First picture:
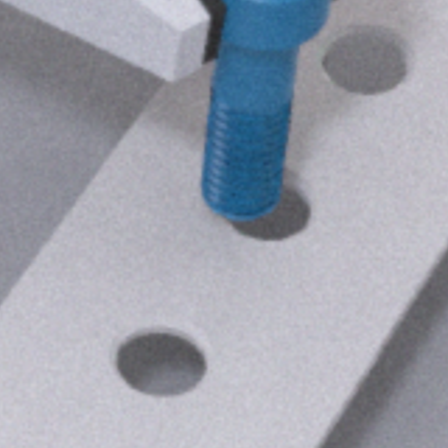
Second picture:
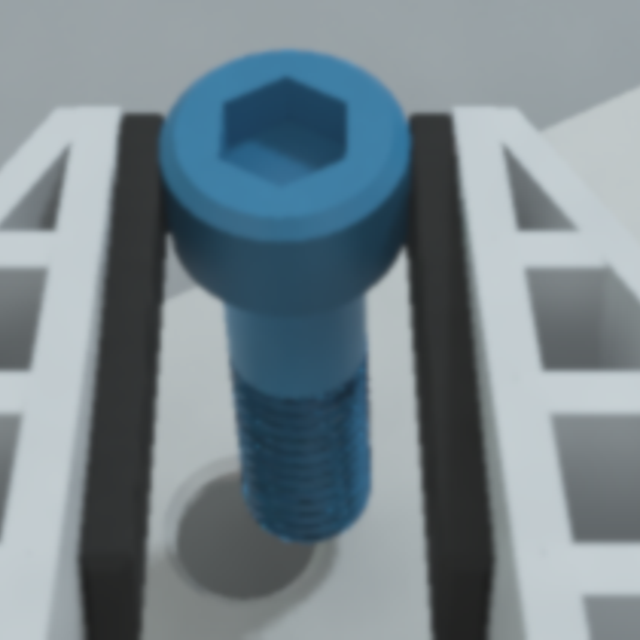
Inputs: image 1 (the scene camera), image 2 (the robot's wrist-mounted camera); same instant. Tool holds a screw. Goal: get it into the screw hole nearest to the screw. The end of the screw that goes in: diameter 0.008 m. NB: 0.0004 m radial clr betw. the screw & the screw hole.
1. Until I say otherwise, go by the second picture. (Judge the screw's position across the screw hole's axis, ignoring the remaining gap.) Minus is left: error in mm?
4 mm
